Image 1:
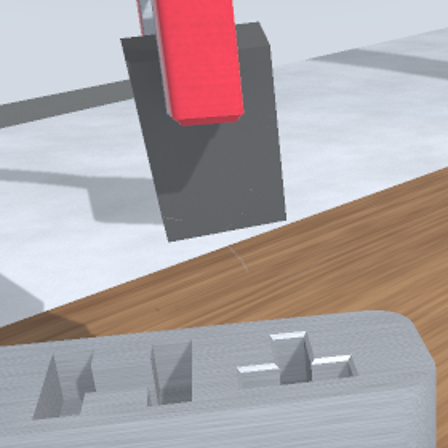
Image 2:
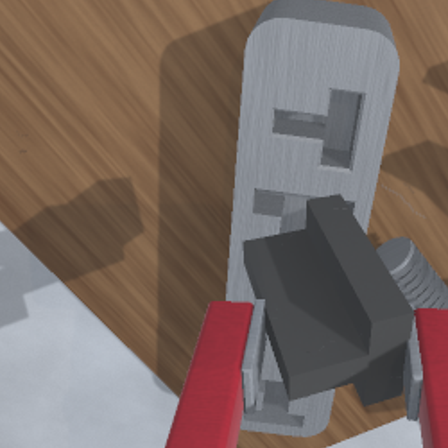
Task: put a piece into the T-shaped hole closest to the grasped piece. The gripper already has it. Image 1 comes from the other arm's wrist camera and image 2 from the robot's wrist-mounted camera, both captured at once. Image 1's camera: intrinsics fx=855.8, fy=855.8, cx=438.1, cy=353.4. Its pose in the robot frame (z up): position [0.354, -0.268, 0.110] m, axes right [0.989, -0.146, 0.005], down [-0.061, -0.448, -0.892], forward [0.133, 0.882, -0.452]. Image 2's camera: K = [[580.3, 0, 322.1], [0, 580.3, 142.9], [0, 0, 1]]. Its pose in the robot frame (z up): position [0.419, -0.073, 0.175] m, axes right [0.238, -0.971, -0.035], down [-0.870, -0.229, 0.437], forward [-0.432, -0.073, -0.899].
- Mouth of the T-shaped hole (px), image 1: (293, 356)
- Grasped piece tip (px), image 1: (216, 195)
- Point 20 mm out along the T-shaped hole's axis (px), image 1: (287, 279)
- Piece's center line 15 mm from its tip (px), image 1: (207, 136)
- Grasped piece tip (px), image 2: (292, 242)
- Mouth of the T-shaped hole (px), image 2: (314, 128)
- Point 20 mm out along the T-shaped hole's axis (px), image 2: (310, 159)
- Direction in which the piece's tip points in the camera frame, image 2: [-0.33, -0.49, 0.81]
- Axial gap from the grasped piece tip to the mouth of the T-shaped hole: 40 mm
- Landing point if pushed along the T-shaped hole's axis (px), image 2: (302, 166)
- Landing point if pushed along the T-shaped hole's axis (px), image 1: (235, 359)
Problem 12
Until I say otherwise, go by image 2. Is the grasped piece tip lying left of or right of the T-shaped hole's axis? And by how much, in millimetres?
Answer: Left, 2 mm
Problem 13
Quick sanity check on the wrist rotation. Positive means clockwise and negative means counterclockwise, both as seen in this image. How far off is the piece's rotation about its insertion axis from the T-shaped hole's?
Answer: -7°
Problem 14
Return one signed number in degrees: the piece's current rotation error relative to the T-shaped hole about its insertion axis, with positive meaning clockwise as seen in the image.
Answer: -7
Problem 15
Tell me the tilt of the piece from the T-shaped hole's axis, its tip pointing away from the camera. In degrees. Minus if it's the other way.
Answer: -3
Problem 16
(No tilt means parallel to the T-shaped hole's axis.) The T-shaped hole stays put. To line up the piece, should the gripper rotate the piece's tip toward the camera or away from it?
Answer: Rotate the tip 3° away from the camera.
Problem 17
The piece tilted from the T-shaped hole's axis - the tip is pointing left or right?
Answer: Left
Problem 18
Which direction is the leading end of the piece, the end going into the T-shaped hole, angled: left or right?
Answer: left
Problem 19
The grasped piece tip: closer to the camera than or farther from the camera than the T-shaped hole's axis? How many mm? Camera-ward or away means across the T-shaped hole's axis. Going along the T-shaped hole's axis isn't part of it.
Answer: Farther, 13 mm
